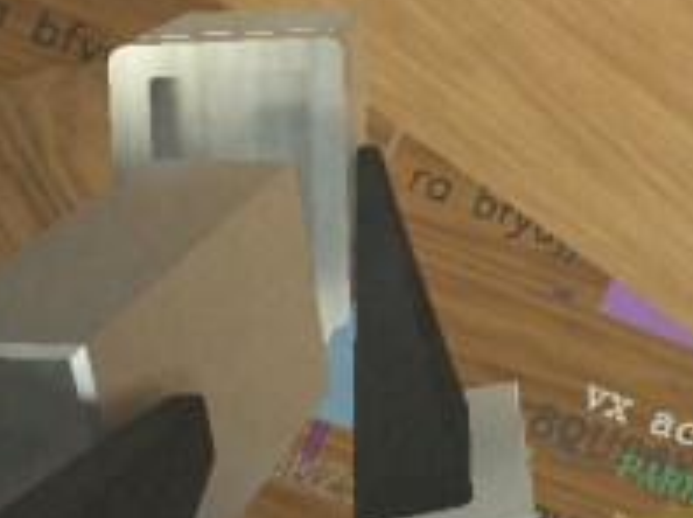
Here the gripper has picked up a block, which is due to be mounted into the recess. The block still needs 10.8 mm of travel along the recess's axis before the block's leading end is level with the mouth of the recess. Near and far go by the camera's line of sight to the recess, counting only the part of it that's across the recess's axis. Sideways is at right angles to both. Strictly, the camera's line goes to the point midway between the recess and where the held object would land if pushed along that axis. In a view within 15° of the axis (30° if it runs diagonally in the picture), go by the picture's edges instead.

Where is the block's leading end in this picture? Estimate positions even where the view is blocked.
(247, 273)
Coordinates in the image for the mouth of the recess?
(234, 193)
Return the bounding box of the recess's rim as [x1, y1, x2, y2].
[148, 69, 315, 321]
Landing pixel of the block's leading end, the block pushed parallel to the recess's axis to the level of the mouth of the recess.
(269, 230)
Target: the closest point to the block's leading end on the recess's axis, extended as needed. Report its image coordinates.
(207, 232)
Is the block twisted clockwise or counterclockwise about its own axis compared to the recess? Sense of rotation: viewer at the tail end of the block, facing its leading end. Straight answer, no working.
Counterclockwise
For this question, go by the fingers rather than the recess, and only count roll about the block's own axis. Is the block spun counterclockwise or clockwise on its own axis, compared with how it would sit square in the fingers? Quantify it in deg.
0 degrees
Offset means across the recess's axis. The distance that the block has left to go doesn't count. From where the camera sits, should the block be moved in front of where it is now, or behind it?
in front
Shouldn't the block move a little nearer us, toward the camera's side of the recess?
Yes
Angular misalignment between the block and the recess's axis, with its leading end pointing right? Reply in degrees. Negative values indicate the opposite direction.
13
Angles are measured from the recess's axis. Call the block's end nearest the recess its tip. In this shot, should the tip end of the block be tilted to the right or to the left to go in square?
It should be tilted to the left.
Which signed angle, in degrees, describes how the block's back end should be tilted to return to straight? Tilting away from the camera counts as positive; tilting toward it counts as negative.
-21°
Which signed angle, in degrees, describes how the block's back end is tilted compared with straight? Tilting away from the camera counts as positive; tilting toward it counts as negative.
+21°
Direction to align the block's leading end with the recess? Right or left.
Left
